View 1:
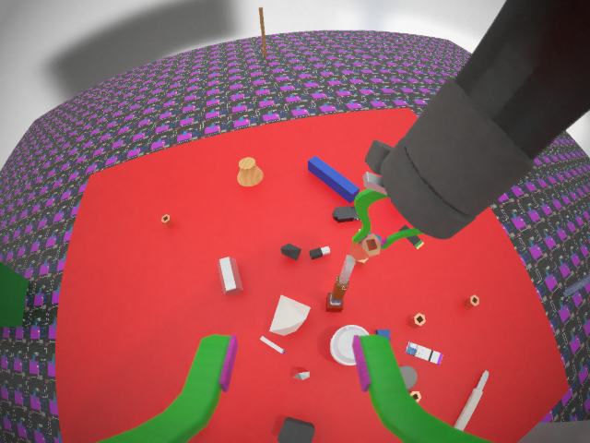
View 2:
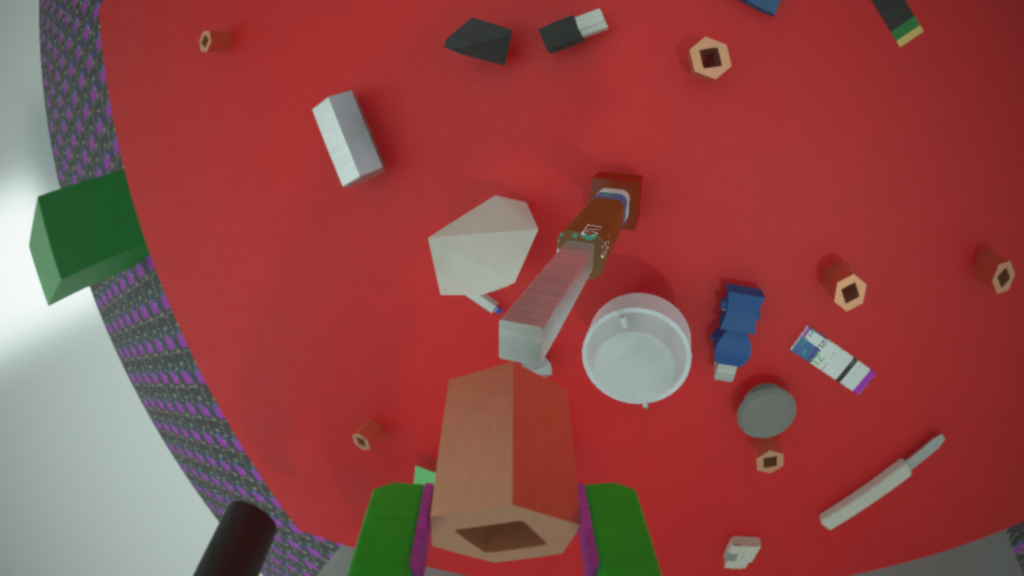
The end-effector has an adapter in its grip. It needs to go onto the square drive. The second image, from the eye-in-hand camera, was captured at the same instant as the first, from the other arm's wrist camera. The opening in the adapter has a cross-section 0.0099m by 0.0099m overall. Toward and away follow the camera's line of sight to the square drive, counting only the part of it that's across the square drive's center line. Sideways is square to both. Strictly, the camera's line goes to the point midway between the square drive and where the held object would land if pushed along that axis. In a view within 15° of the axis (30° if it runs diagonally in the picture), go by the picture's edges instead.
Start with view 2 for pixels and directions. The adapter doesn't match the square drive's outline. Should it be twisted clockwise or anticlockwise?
clockwise
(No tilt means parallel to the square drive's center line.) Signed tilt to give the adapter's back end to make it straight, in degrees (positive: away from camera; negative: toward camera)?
-3.0°
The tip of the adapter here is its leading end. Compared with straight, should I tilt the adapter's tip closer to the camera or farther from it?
Farther from the camera.
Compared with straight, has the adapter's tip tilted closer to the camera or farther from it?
Closer to the camera.
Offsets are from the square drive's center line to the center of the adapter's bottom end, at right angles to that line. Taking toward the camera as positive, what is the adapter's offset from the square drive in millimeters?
2.0 mm
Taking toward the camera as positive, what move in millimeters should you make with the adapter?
-2.0 mm
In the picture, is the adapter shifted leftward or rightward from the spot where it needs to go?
It's shifted rightward.
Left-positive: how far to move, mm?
4.0 mm
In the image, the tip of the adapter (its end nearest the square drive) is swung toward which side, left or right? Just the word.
left
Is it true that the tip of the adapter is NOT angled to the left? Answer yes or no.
no
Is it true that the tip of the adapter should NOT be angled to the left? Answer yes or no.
yes
